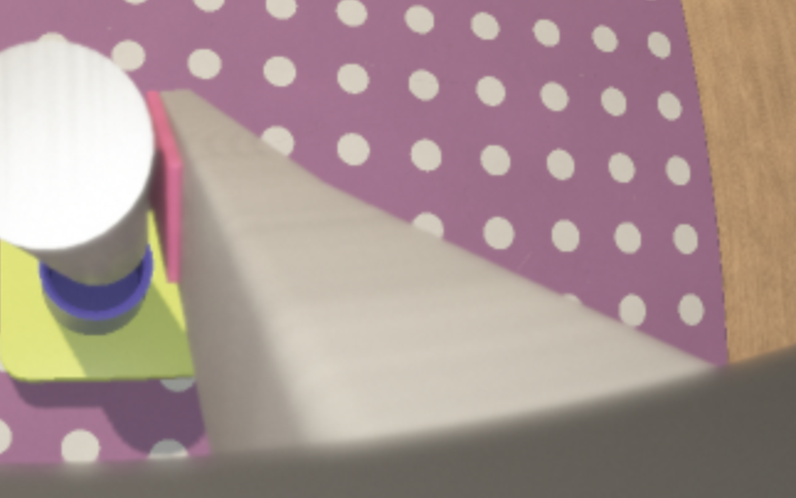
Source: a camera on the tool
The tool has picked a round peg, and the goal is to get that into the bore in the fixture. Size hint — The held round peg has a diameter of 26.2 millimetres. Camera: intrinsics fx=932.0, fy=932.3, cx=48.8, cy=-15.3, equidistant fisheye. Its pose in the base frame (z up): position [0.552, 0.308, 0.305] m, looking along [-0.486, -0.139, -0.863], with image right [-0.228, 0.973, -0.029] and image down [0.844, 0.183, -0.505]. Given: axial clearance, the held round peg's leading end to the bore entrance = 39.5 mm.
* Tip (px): (96, 233)
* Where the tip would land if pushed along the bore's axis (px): (94, 268)
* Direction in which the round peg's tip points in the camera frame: [0.10, 0.35, 0.93]
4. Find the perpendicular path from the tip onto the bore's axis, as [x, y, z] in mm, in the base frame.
[-1.5, 0.2, 0.0]
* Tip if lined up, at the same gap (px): (98, 227)
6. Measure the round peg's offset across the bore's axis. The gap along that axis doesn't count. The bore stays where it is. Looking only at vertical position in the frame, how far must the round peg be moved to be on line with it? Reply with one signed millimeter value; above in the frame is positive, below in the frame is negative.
+1.5 mm
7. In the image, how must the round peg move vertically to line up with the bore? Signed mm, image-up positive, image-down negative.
+1.5 mm
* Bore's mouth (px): (95, 263)
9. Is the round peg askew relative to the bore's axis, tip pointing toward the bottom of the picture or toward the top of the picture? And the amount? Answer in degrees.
Up, 10 deg
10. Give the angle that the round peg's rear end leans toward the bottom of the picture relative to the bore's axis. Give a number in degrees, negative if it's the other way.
10
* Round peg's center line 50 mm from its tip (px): (83, 209)
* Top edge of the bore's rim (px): (95, 217)
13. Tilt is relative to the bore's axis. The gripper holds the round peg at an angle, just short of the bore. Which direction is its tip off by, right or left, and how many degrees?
Right, 4 degrees
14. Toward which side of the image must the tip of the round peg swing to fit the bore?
Left
